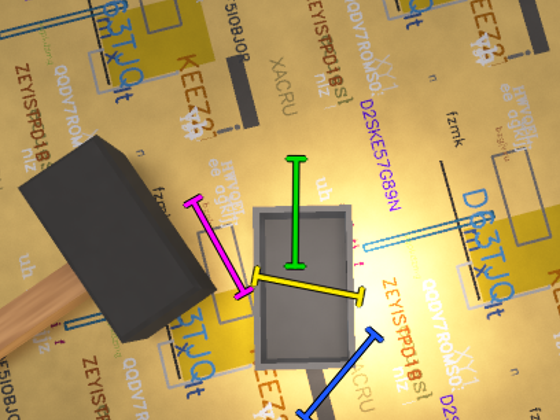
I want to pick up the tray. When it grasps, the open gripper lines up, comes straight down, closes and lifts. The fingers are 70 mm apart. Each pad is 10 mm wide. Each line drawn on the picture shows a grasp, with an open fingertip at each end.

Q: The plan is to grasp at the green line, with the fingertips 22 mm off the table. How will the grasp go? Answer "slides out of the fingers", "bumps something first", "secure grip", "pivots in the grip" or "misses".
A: secure grip
